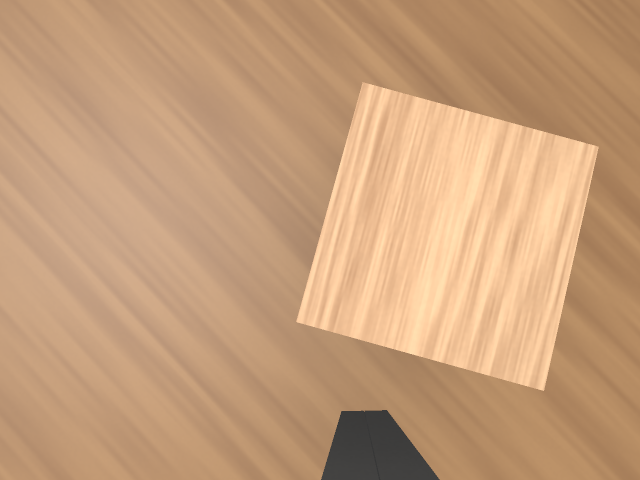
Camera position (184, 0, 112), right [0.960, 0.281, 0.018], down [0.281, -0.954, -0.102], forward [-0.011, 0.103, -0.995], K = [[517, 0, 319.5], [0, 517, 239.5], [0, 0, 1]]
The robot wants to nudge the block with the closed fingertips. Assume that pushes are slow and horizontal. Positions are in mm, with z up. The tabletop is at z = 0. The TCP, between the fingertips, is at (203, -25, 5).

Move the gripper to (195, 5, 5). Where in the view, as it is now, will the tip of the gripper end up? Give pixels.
(368, 286)

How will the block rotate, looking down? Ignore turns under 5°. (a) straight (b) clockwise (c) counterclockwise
b

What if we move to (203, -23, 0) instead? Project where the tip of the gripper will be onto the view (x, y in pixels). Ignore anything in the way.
(363, 421)

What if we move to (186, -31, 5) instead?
(275, 444)
